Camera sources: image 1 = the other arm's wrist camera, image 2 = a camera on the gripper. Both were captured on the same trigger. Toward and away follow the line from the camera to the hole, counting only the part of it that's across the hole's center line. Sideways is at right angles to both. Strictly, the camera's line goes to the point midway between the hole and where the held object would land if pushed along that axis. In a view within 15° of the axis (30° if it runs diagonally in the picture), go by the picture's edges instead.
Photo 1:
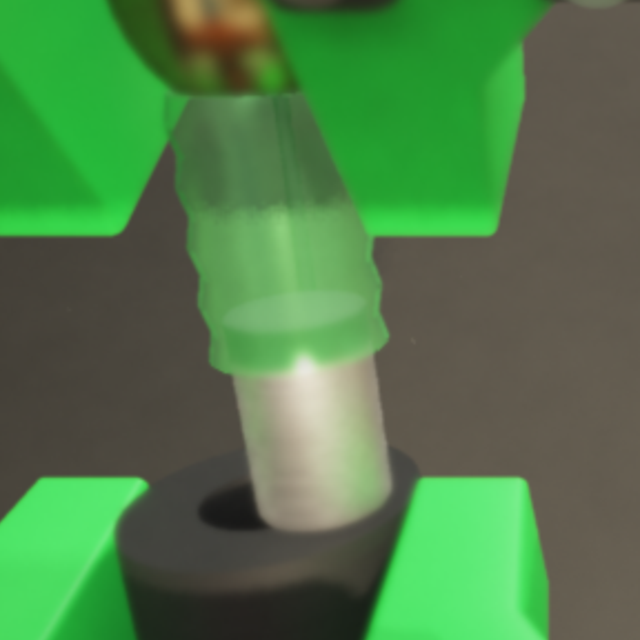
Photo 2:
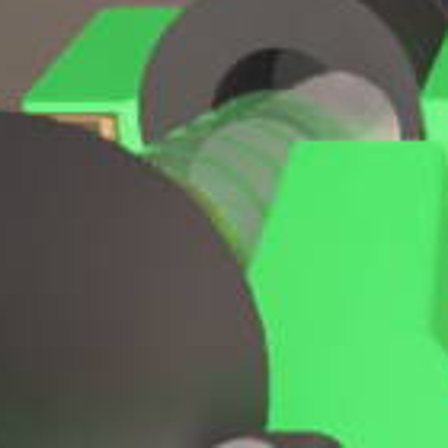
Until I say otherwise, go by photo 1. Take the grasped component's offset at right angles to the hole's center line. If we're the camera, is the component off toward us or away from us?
toward us
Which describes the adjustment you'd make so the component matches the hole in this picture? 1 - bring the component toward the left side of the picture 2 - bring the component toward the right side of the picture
1
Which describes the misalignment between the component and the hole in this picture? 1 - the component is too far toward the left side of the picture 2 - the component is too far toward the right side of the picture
2
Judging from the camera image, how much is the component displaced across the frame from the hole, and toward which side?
4.0 mm toward the right
